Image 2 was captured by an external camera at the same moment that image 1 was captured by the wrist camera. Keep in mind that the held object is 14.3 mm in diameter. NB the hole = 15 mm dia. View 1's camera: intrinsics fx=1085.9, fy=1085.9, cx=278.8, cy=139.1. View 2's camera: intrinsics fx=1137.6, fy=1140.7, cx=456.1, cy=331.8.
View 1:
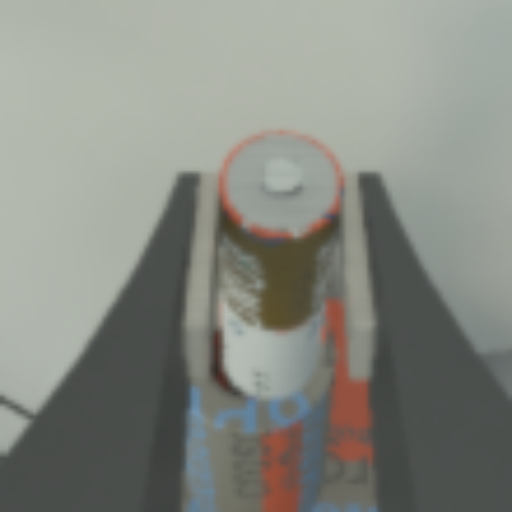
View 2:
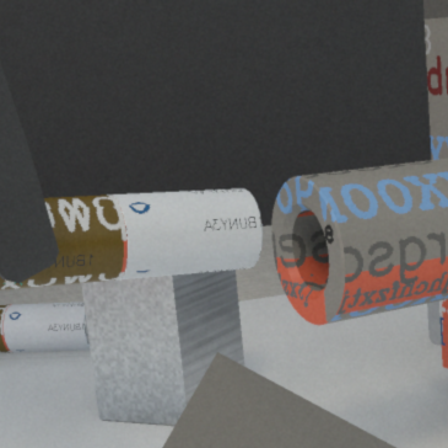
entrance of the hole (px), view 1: (251, 350)
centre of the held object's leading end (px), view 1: (270, 354)
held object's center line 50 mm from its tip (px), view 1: (281, 181)
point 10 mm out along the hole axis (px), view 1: (250, 321)
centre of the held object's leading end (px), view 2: (247, 228)
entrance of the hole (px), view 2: (305, 251)
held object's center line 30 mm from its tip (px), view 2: (78, 240)
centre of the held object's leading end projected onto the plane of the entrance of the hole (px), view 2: (294, 221)
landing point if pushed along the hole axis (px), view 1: (270, 381)

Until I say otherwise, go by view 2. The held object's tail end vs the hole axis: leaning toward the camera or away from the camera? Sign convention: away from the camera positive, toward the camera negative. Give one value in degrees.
1

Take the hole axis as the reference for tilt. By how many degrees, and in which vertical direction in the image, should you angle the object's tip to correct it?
4° up

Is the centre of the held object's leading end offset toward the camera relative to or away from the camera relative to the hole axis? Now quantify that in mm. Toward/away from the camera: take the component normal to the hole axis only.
away, 2.4 mm

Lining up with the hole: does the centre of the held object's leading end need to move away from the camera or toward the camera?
toward

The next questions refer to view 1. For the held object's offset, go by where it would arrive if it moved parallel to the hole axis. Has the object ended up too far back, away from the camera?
No

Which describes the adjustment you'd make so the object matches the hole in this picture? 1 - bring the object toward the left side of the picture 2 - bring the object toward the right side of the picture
1

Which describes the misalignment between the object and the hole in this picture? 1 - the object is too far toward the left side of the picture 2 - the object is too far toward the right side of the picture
2
